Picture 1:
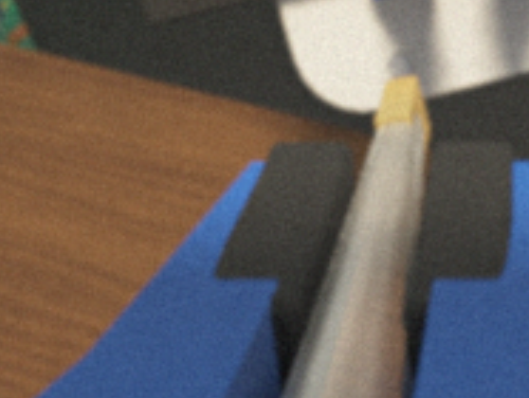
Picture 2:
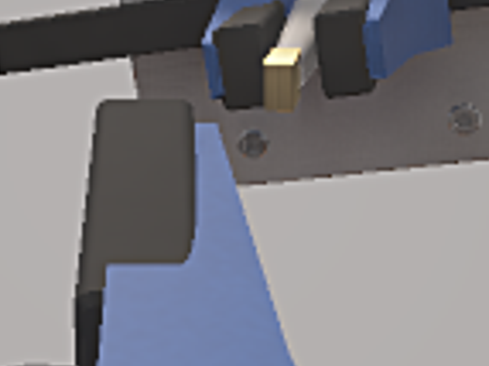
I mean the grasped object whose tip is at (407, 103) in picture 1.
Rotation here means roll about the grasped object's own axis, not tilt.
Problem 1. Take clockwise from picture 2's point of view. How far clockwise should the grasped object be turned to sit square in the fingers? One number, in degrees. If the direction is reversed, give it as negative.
-9

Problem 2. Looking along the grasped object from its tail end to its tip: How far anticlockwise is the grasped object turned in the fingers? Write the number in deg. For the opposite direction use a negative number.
9

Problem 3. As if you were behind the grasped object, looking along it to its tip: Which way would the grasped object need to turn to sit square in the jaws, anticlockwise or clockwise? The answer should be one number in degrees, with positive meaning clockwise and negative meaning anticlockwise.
9
